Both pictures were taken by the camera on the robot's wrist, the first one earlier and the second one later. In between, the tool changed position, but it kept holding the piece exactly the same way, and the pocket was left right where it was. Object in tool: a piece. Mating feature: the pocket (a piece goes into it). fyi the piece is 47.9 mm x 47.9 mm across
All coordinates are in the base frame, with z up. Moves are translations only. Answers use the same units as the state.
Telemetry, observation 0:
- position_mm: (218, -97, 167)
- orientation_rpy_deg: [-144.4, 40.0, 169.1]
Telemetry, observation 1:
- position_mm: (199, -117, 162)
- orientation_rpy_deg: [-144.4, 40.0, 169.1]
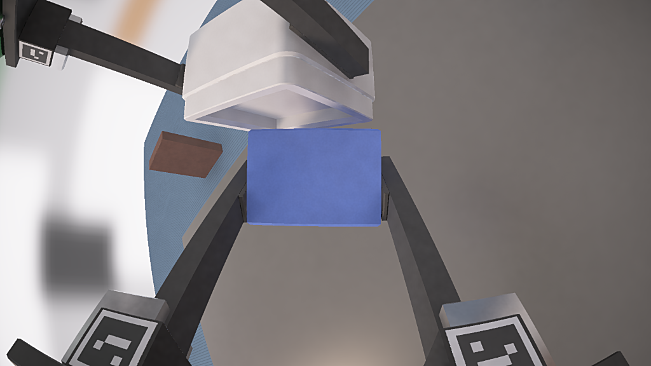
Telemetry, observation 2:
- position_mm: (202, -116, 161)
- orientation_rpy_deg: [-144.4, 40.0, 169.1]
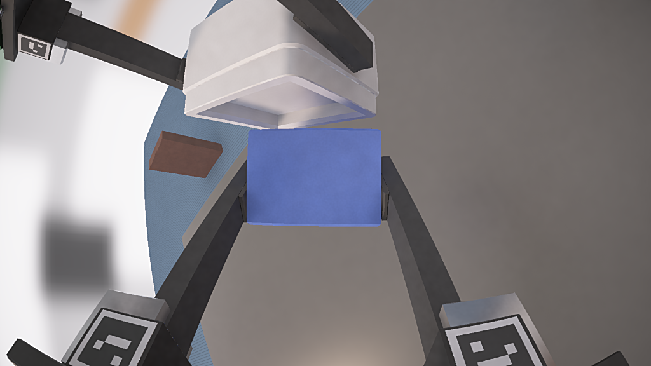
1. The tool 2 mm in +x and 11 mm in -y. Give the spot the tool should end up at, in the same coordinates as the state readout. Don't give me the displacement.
(204, -127, 161)
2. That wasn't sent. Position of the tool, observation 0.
(218, -97, 167)
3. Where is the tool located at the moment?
(202, -116, 161)
